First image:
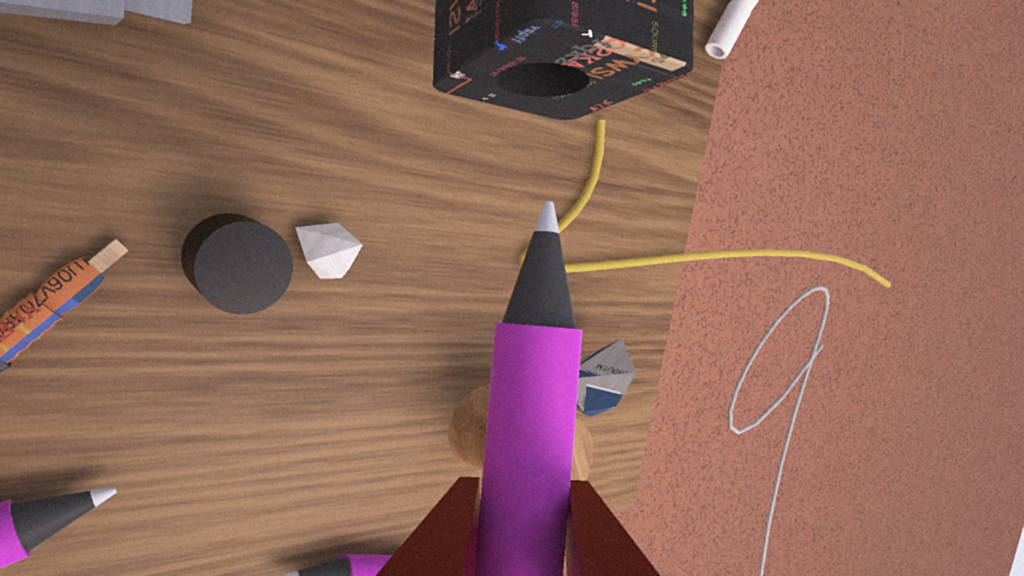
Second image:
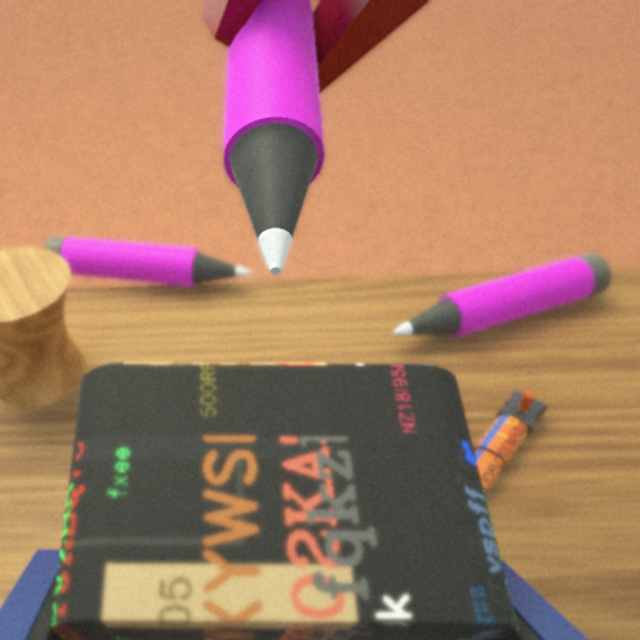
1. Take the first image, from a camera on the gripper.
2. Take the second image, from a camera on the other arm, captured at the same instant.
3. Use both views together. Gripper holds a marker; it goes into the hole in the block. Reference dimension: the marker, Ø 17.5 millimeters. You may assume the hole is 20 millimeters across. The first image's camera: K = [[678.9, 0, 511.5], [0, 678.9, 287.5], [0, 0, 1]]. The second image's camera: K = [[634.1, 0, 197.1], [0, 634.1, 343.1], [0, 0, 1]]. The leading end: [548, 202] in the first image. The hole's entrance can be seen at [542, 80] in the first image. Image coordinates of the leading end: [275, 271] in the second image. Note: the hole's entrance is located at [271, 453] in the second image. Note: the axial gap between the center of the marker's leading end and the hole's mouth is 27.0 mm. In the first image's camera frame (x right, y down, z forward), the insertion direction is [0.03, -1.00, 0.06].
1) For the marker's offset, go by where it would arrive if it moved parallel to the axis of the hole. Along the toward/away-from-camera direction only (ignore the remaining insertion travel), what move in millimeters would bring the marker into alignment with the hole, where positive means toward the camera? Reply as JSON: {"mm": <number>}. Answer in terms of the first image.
{"mm": -5.3}
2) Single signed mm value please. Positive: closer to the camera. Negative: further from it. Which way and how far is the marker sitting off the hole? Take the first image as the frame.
5.3
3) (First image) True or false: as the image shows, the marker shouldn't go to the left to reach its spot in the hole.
False
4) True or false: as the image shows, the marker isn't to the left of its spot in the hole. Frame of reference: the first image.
True
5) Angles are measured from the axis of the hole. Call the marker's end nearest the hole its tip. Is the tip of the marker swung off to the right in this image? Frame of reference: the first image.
Yes.
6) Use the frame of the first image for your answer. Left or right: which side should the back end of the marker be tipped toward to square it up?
Right
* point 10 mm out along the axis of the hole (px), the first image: [541, 127]
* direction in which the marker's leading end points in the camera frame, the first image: [0.08, -0.99, 0.06]
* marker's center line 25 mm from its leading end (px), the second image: [273, 161]
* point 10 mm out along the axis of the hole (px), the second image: [267, 388]
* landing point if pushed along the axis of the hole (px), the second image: [288, 436]
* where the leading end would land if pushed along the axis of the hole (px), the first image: [551, 71]
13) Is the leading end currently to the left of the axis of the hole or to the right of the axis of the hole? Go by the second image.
right
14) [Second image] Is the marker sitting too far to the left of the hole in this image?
No
